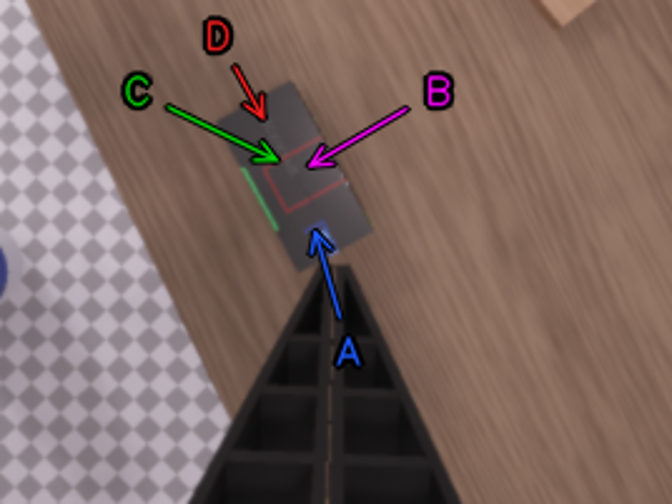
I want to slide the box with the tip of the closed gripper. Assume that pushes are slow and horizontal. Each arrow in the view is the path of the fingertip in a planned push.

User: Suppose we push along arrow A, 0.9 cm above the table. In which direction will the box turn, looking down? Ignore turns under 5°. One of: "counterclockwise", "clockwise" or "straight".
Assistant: straight
